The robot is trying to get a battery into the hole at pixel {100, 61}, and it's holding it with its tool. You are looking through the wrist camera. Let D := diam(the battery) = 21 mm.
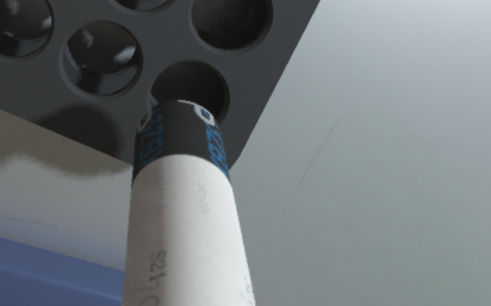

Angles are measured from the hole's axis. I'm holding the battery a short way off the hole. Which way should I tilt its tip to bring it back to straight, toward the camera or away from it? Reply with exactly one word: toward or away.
away
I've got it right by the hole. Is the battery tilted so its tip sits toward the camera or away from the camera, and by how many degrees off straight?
Tip toward the camera, 6.2°
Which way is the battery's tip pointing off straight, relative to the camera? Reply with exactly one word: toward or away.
toward
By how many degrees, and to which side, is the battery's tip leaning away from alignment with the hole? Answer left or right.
6.3 degrees, right
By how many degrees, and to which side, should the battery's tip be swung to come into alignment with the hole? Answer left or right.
6.3 degrees, left
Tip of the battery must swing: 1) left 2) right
1
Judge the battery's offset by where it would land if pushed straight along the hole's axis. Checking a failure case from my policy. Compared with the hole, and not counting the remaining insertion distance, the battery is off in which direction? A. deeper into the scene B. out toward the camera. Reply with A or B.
A
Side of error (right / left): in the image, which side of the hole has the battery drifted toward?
Right
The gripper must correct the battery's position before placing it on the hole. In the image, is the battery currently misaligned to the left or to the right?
To the right
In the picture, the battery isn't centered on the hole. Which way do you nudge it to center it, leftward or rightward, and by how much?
Leftward, 17.7 mm
